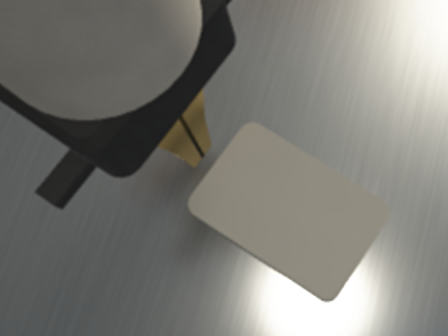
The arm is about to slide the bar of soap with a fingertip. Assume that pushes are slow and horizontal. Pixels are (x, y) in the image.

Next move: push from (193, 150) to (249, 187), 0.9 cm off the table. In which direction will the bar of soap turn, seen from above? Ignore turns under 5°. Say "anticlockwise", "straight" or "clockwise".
straight
